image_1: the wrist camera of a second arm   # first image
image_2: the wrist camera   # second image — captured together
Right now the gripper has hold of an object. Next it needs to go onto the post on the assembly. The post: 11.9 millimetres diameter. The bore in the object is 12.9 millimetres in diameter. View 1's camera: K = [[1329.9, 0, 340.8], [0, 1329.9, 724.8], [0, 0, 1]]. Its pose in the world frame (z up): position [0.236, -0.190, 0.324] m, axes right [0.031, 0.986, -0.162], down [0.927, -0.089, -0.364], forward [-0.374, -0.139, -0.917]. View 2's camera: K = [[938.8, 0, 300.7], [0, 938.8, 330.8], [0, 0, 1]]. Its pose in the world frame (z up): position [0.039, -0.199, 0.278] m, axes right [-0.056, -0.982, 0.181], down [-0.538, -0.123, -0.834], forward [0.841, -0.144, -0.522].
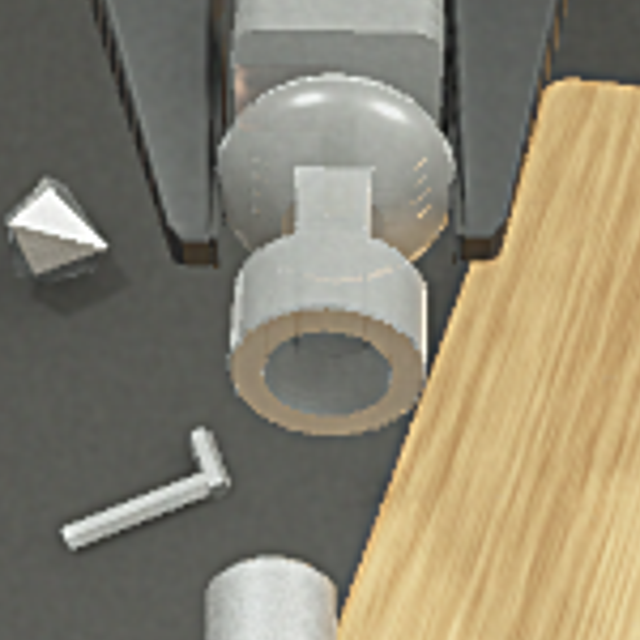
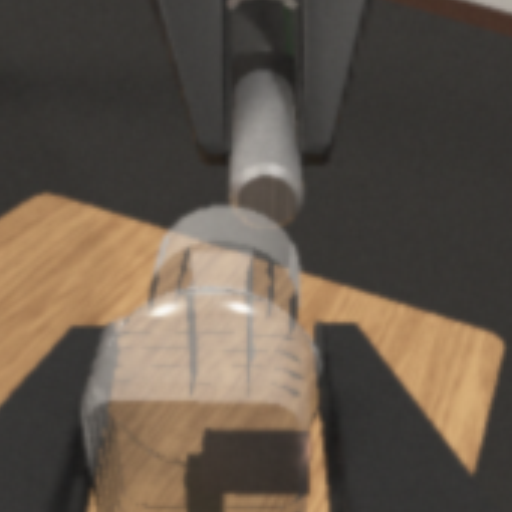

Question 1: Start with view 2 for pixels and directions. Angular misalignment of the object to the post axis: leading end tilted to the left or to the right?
Right
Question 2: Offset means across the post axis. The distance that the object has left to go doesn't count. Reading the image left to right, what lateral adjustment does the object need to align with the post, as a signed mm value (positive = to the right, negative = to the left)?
+6 mm
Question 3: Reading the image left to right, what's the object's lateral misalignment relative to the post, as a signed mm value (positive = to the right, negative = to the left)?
-6 mm
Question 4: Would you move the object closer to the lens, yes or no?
No
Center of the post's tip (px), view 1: [271, 584]
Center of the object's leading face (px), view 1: [327, 375]
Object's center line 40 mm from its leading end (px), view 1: [339, 92]
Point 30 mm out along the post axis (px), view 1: [272, 335]
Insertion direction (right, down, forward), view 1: [0.02, 0.90, -0.43]
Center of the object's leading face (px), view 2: [228, 268]
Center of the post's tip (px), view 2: [266, 201]
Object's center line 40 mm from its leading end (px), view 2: [202, 468]
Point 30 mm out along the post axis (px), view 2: [269, 307]
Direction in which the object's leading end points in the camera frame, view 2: [0.00, -0.58, 0.81]
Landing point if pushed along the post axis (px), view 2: [231, 191]
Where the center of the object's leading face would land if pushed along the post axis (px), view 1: [331, 572]
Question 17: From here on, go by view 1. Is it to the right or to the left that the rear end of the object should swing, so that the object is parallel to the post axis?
Left
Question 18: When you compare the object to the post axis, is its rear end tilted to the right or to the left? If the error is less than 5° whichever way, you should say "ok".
ok
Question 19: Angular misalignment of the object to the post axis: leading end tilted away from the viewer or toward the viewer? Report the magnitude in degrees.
Away, 1°
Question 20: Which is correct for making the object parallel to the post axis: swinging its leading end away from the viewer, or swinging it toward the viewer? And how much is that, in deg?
Toward, 1°
